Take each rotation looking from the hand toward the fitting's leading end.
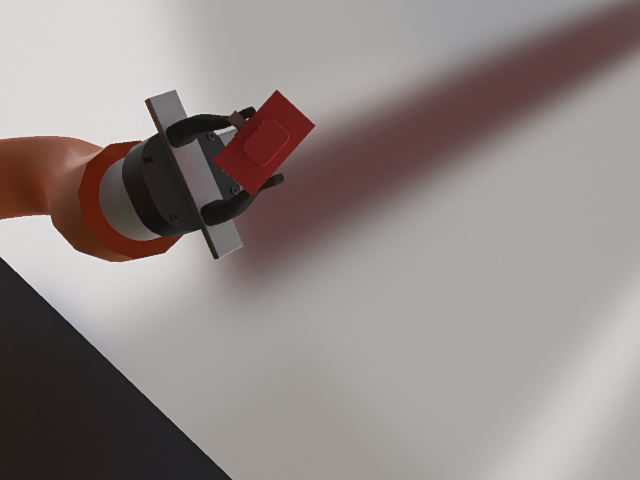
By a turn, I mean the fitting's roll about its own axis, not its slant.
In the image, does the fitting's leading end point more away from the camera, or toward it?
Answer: toward
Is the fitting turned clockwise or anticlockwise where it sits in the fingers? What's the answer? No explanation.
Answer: clockwise
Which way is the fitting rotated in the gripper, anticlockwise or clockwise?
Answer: clockwise
